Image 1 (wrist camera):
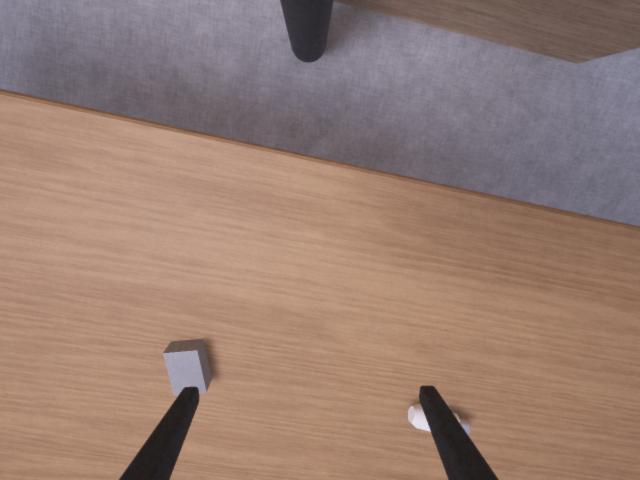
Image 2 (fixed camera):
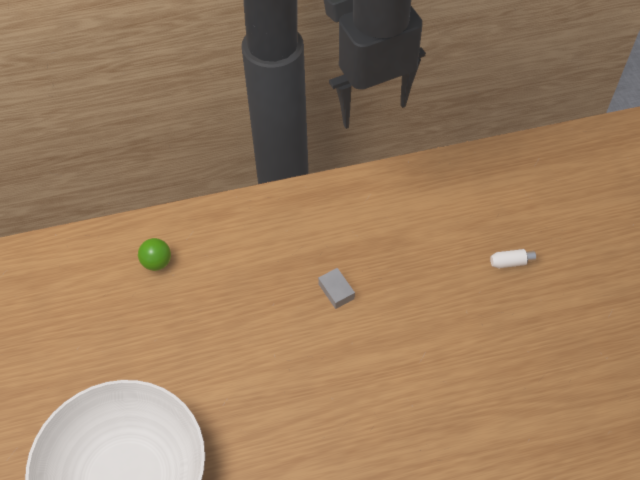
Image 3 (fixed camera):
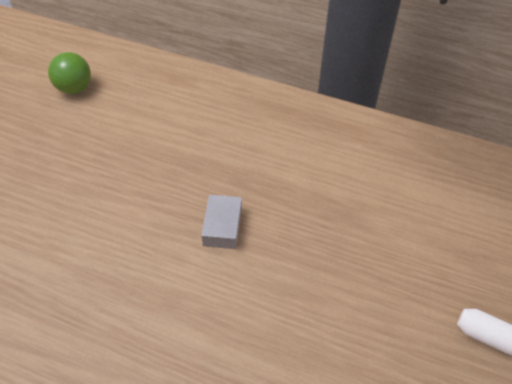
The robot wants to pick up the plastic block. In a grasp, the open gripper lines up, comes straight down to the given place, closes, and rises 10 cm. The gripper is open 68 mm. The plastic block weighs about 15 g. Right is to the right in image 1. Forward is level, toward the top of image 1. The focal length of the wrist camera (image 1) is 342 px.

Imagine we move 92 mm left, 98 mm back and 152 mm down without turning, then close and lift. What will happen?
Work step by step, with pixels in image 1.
Open fingertips: (156, 357) and (241, 357)
Their height above the table: 6 mm
Way in: clear.
The fingers overlap it by 9 mm from their tips.
Width at the pads: 26 mm
Once gripped, the pads press on it head-on.
Weight: about 15 g
Center of mass: (188, 366), 8 mm horizontally from the middle of where it's gripped
The pads can hold that.
Answer: It's held firmly, and lifts cleanly.
